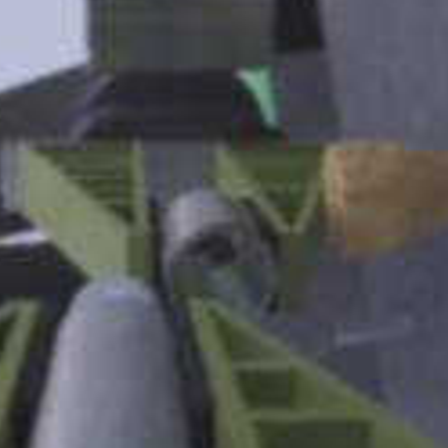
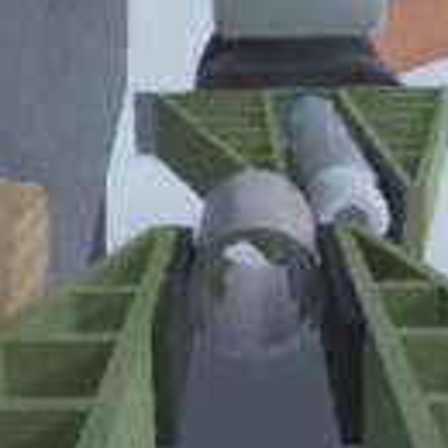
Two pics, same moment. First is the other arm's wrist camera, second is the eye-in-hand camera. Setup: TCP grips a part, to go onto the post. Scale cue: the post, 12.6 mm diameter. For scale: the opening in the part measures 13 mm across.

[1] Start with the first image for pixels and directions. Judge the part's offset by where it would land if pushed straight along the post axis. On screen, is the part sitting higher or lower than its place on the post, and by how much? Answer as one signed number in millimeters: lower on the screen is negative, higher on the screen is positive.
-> +2.9 mm
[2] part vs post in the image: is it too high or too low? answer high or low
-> high
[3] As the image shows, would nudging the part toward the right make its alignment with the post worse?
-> Yes
